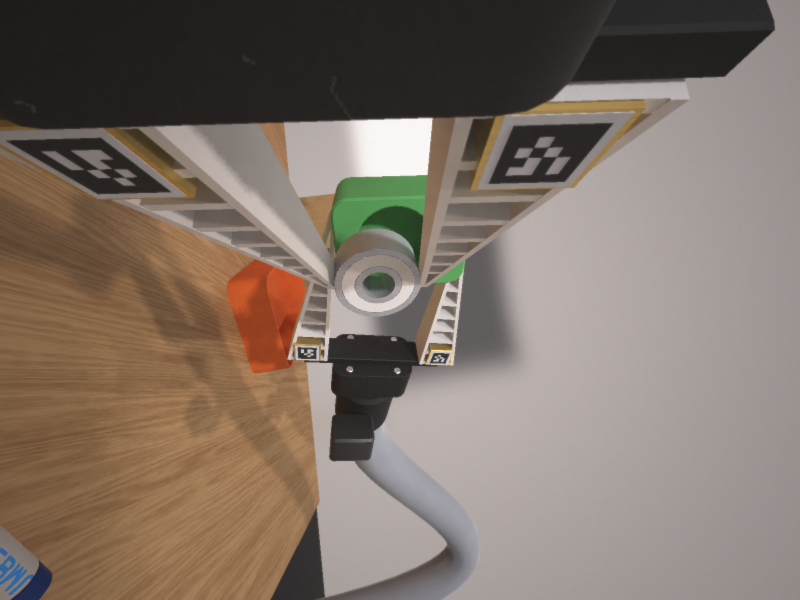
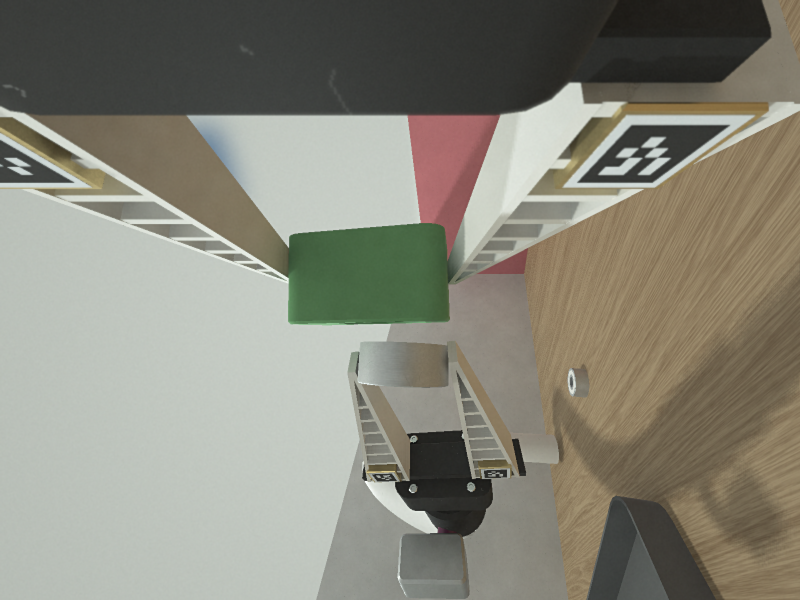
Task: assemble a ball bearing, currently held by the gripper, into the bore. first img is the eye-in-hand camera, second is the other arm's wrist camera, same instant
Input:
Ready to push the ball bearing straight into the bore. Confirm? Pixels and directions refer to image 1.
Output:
Not yet. Tilt the ball bearing's tail end 2 degrees to the left and 6 degrees nearer to the camera, pivoting on its leading end. Shift the ball bearing 10.1 mm to the right and 3.5 mm nearer to the camera. Then slide it straight in.
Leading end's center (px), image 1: (375, 264)
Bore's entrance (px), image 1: (395, 245)
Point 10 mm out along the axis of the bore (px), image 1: (397, 255)
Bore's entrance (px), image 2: (383, 323)
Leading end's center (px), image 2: (404, 344)
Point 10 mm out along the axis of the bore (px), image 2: (383, 346)
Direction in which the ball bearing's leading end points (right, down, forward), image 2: [0.04, -0.98, 0.19]
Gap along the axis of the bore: 9.1 mm
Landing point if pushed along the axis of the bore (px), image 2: (403, 322)
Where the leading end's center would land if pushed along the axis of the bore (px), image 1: (374, 255)
